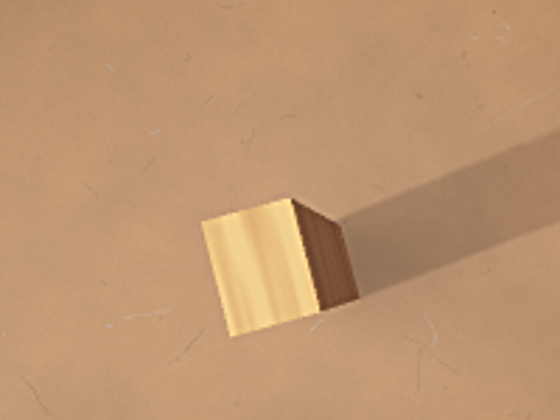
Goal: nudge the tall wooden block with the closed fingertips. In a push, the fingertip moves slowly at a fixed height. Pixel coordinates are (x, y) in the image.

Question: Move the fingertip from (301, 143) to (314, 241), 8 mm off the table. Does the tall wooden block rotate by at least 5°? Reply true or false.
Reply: false
